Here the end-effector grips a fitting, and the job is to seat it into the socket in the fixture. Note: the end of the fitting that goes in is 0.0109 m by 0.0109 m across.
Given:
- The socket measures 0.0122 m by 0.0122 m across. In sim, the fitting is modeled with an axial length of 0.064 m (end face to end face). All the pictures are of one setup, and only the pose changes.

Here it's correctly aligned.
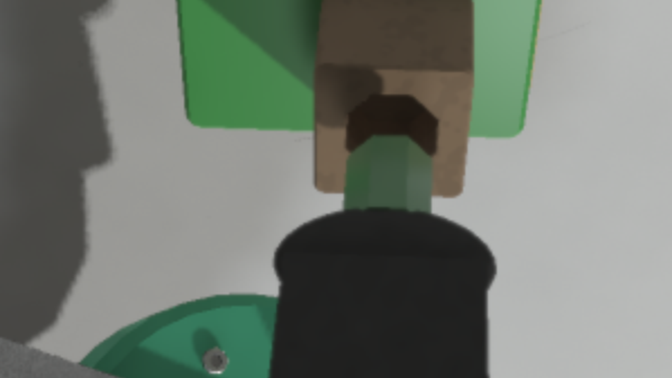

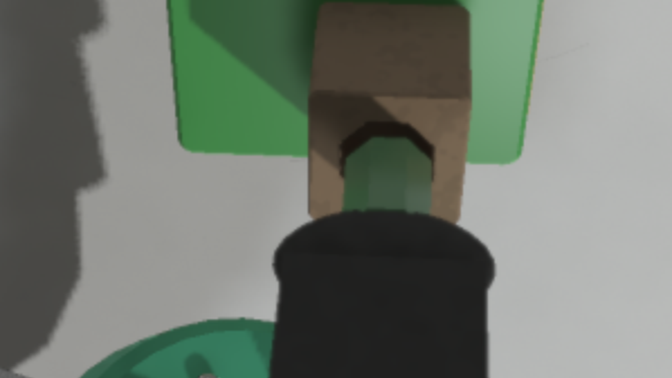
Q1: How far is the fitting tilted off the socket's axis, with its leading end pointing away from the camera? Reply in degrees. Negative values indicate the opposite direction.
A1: -0.2

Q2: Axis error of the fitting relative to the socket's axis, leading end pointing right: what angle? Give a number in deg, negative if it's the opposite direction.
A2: -0.1

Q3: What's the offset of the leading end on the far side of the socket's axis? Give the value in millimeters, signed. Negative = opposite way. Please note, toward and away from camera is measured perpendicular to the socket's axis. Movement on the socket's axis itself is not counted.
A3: 0.1
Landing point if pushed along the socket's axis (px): [388, 163]
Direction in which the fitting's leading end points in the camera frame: [0.08, -0.76, 0.64]

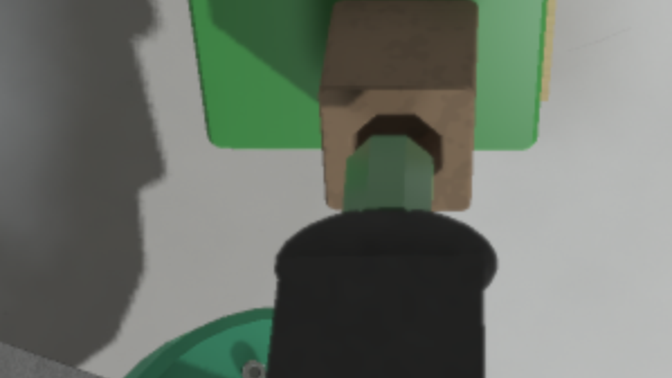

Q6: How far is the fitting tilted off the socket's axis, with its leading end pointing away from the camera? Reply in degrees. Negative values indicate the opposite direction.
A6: 0.2

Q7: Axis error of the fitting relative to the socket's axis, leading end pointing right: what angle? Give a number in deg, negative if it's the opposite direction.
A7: -2.0

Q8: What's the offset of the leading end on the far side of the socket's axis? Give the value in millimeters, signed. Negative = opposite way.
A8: -4.5
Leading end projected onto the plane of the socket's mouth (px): [394, 124]
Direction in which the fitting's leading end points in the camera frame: [0.08, -0.77, 0.64]
